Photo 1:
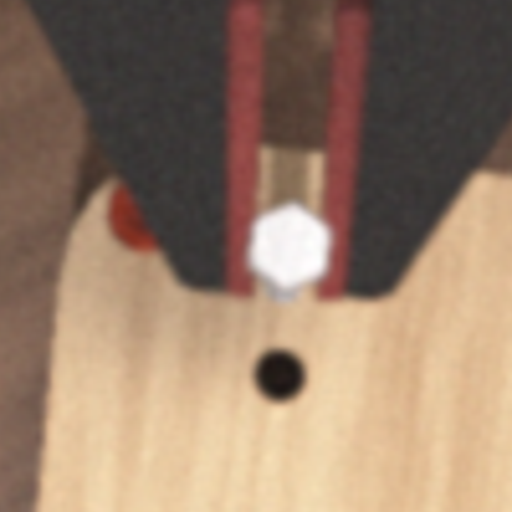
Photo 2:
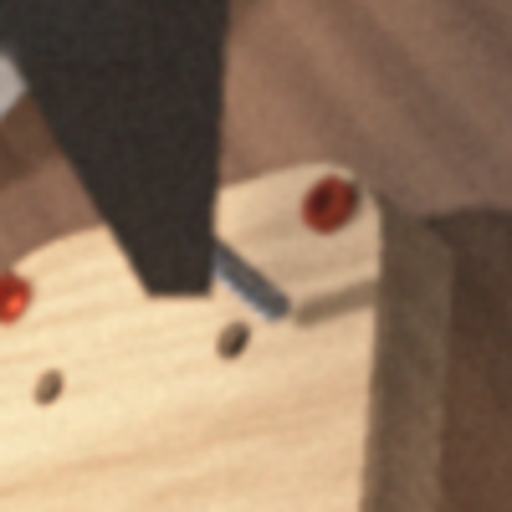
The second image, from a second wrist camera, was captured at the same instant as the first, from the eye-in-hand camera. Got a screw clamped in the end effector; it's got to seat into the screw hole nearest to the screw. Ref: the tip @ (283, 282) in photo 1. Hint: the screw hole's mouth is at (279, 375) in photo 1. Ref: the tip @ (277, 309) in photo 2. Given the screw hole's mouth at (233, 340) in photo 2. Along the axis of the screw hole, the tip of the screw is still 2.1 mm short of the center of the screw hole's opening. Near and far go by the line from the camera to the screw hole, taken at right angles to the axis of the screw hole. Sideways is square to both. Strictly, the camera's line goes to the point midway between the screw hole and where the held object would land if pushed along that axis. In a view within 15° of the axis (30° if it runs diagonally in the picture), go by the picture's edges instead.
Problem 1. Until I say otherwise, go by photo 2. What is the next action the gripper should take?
Tilt the screw's rear end 3 degrees down in the image and 5 degrees away from the camera, pivoting on its tip. Move the screw 4.4 mm down in the image and 4.8 mm away from the camera. Then guide it straight in.

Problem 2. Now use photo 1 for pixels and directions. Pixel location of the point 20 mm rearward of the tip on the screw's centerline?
(288, 250)

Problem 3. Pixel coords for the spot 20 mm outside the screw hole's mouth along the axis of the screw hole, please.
(276, 394)

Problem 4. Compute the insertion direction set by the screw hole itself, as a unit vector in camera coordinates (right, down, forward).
[0.02, -0.24, 0.97]

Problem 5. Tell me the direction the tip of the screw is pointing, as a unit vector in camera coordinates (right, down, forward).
[0.00, -0.13, 0.99]

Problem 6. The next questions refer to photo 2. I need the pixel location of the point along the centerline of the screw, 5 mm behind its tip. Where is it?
(248, 284)

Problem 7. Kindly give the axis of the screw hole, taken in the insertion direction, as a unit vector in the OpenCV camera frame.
[0.58, 0.31, 0.75]

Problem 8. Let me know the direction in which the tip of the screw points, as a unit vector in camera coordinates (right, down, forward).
[0.49, 0.31, 0.81]

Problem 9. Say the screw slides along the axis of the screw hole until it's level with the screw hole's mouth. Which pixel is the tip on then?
(292, 319)

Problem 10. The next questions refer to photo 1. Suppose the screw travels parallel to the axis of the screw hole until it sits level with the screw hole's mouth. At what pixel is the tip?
(283, 281)
